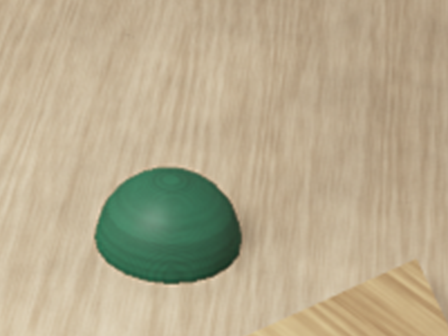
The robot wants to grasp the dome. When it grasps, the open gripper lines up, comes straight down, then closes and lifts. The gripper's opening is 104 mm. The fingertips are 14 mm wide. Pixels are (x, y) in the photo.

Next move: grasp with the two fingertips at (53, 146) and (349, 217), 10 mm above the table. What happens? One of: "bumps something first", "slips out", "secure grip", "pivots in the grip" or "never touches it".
slips out
